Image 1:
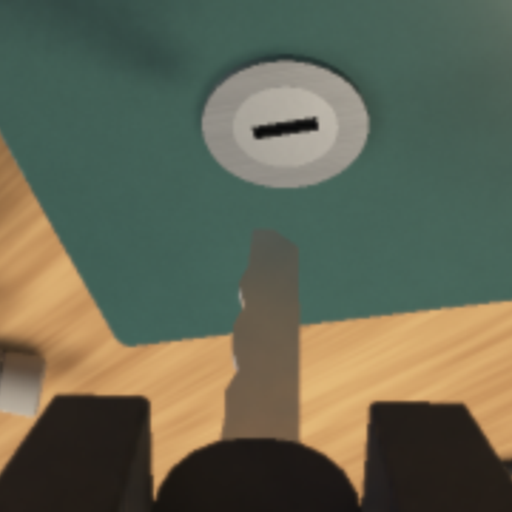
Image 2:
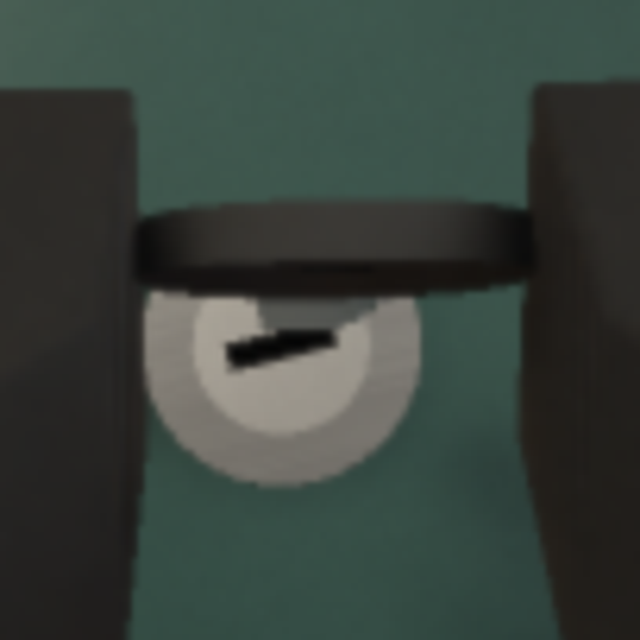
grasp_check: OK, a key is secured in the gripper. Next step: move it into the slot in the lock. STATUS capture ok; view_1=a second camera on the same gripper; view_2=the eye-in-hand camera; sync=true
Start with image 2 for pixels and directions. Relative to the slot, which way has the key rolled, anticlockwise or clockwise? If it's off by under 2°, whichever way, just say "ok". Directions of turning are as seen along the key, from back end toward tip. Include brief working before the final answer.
Across its tip, its midline runs from [302, 317] to [337, 317]
Matched to the slot, that would run from [302, 321] to [337, 312]
So it's rolled about 13° clockwise
So: Clockwise
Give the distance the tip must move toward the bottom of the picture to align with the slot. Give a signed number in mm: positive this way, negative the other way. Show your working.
Tip at [319, 317], slot at [281, 345]
Gap along the axis ≈ 20.2 mm
Pushed straight in, it lands at [315, 337]
Its miss has a component of 8.0 px toward the top of the picture
Scale that way ≈ 11.93 px/mm
Offset = 8.0 / 11.93 = 0.7 mm
So: +0.7
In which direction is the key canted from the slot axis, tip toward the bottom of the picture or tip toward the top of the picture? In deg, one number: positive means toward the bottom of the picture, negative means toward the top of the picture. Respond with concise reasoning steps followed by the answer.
Tip at [319, 317]
50 mm back along its center line: [339, 234]
If it were straight, that would be at [339, 234]
The difference has a component of 0.0 px toward the top of the picture
At about 20.02 px/mm, that's 0.0 / 20.02 = 0.0 mm
Its back end leans asin(0.0 / 50) = 0° that way
So: 0
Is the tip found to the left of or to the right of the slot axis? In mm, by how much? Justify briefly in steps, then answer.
Tip at [319, 317], slot at [281, 345]
Gap along the axis ≈ 20.2 mm
Pushed straight in, it lands at [315, 337]
Its miss has a component of 33.9 px to the right
Scale that way ≈ 11.97 px/mm
Offset = 33.9 / 11.97 = 2.8 mm
So: Right, 2.8 mm
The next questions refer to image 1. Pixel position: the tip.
[263, 234]
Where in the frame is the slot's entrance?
[285, 128]
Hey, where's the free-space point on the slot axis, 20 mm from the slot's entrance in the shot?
[285, 230]
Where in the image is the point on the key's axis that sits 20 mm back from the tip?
[260, 363]
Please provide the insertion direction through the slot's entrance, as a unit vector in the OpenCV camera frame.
[0.03, -0.82, 0.58]
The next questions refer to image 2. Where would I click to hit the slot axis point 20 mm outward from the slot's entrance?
[281, 326]
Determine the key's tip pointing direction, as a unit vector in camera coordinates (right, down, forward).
[0.01, 0.32, 0.95]
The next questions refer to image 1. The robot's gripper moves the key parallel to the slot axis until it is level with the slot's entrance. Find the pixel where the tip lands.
[265, 131]
